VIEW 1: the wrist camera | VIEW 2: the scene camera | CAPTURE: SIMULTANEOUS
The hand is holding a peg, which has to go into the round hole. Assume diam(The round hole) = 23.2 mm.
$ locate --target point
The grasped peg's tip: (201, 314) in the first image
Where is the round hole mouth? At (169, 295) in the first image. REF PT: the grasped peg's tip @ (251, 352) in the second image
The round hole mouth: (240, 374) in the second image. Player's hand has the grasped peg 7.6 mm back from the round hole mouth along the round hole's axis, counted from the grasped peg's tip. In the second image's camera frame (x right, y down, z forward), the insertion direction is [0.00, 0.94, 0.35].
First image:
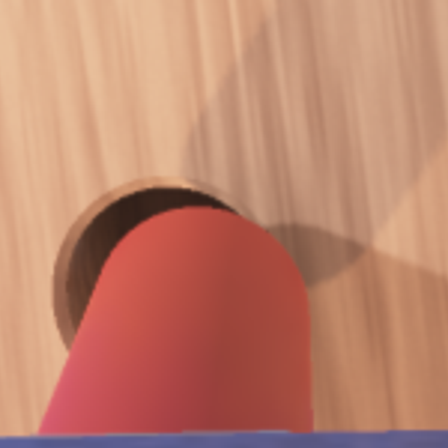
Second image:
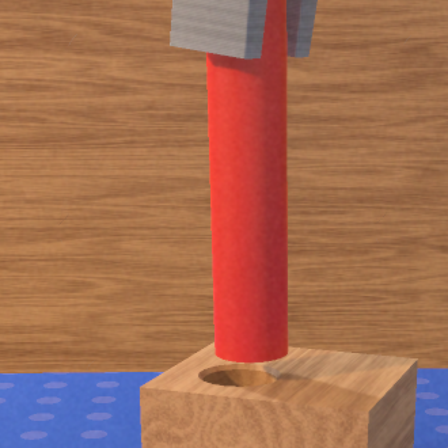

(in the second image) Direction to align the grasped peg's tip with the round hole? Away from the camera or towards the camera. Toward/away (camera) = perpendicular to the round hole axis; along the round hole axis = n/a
Away
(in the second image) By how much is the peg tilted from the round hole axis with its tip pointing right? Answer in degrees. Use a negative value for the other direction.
+1
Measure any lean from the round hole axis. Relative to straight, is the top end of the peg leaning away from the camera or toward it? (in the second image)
It leans 2 degrees toward the camera.
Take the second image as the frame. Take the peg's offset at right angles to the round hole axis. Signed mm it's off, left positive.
-4 mm
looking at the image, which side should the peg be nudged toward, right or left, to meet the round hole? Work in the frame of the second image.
left
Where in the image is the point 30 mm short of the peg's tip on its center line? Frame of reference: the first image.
(182, 422)
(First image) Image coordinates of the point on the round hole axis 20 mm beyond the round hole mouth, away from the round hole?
(154, 350)
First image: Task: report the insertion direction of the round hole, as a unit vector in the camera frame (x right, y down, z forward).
[0.14, 0.02, 0.99]
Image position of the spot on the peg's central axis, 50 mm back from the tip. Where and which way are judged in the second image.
(248, 186)
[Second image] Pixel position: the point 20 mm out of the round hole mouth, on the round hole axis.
(239, 311)
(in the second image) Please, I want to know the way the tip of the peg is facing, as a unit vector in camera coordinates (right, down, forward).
[0.01, 0.93, 0.37]
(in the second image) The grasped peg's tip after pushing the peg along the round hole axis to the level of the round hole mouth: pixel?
(251, 376)
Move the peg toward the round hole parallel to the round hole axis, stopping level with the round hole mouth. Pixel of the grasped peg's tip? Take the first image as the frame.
(205, 294)
